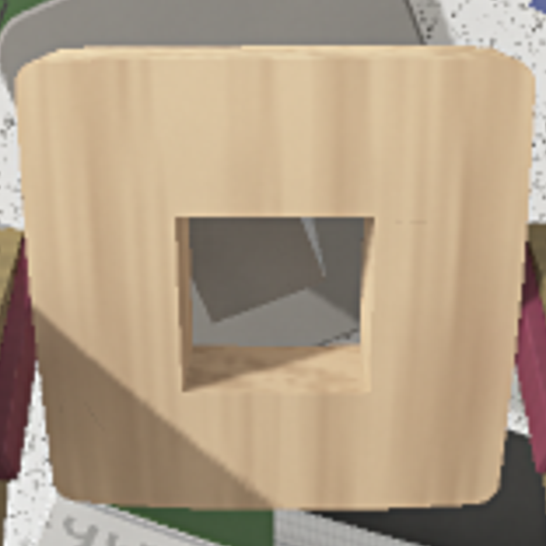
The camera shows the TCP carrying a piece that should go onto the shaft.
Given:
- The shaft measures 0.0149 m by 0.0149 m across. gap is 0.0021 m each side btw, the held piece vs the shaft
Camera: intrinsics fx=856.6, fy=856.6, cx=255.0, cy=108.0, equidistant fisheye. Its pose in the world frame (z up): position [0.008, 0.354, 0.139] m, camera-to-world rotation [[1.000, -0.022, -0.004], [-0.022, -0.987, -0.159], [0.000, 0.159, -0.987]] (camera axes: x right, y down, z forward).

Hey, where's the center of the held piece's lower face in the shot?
[276, 268]
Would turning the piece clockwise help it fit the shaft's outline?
No.
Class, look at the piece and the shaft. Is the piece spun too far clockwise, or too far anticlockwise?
clockwise
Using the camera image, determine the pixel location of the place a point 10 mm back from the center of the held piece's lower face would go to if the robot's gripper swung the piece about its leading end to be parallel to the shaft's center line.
[278, 302]
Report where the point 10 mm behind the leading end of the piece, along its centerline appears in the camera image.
[275, 304]
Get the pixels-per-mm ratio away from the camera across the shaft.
8.0
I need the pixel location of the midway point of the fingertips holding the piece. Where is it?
[274, 247]
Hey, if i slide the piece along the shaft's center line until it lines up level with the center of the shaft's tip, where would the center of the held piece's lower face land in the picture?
[274, 247]
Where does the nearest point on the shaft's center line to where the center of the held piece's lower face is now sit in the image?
[245, 270]
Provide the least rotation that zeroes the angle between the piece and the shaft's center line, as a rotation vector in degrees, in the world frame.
[-1, 2, 0]
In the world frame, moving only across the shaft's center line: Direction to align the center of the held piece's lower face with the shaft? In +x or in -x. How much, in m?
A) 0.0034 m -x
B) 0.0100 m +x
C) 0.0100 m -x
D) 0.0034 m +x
A
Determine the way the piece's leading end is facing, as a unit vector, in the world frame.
[0.03, 0.02, -1.00]
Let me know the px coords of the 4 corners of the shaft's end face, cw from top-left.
[163, 215], [281, 169], [326, 281], [212, 323]
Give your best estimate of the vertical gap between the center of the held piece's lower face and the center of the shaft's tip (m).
0.0073
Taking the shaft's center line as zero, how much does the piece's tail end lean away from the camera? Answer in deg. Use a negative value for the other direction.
1
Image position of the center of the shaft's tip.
[245, 249]
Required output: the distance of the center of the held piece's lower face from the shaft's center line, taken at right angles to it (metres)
0.0034
